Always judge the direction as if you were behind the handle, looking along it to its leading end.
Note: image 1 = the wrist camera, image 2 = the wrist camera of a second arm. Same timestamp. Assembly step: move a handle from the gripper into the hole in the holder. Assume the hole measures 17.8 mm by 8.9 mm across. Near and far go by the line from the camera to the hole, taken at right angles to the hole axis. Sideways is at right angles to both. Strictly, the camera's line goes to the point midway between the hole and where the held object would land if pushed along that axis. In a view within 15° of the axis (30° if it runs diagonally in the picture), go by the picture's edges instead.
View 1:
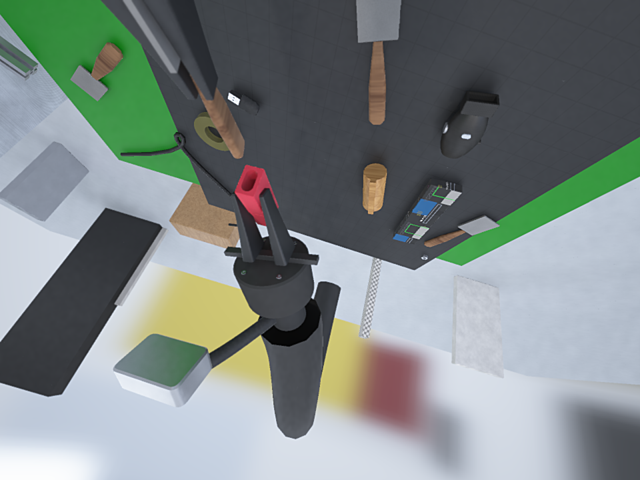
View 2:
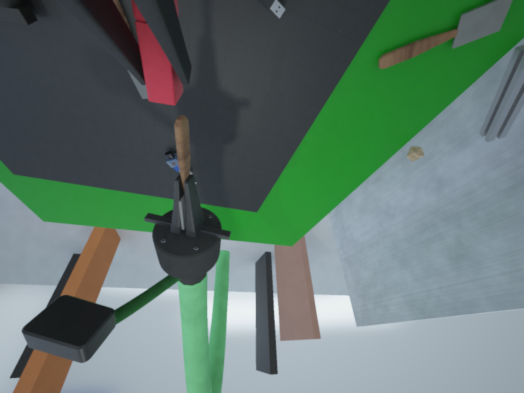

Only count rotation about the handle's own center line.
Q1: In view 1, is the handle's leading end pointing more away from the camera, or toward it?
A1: Away
